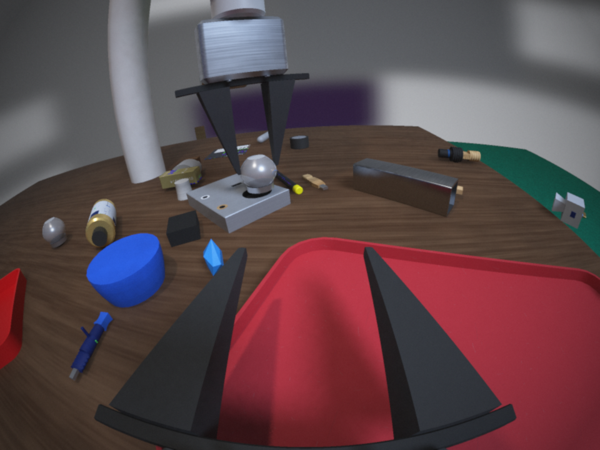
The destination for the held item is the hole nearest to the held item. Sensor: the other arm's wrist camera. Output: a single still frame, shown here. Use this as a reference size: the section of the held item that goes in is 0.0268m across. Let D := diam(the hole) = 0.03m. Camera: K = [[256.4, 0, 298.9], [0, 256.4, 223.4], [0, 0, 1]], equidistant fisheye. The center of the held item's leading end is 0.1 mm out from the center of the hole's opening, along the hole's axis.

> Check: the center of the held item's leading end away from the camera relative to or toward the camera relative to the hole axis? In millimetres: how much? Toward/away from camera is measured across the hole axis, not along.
Hard to tell from this view: somewhere between 3.0 mm toward and 9.0 mm away. A closer look or another angle would help.
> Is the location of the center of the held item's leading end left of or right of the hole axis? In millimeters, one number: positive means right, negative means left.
4.4
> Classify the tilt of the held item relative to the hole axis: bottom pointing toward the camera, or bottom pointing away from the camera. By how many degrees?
0.0°
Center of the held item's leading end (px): (261, 191)
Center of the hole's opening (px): (256, 192)
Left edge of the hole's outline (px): (242, 194)
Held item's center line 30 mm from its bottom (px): (256, 162)
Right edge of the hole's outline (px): (271, 189)
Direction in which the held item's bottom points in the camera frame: [0.09, 0.87, 0.49]
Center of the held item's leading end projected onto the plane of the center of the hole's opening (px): (261, 191)
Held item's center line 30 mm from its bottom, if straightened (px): (256, 162)
